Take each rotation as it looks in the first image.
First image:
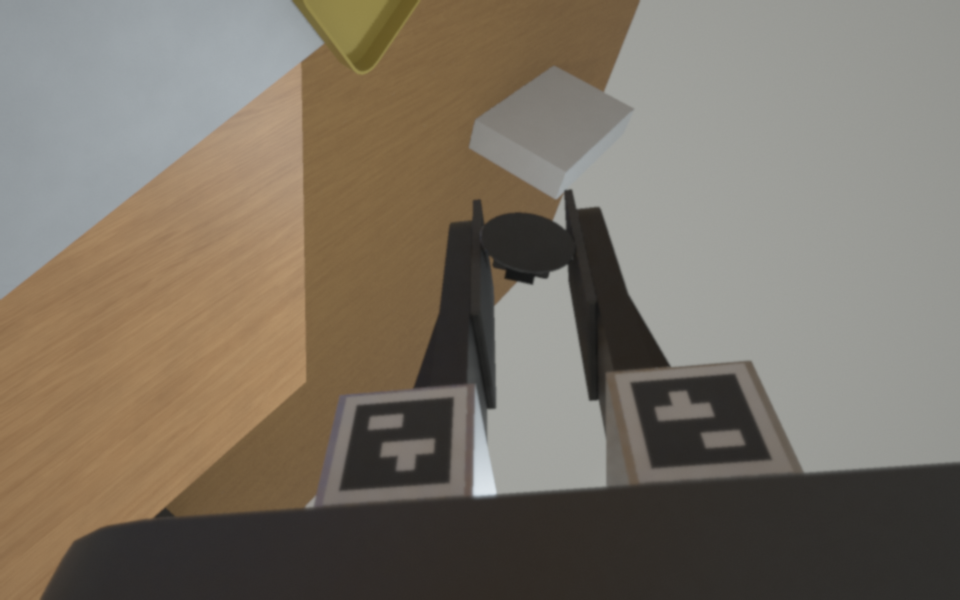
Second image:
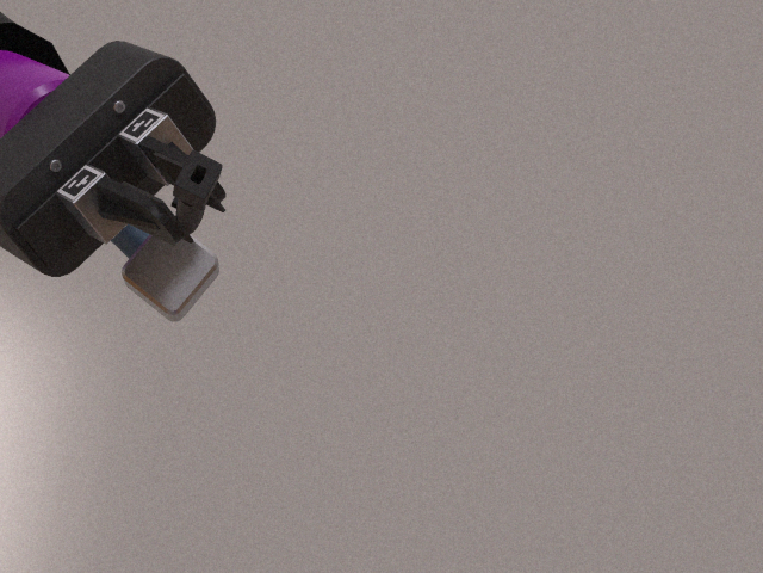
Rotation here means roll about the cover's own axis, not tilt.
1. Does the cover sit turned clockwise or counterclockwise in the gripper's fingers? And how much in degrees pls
clockwise, 18 deg
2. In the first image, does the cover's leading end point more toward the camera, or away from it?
away
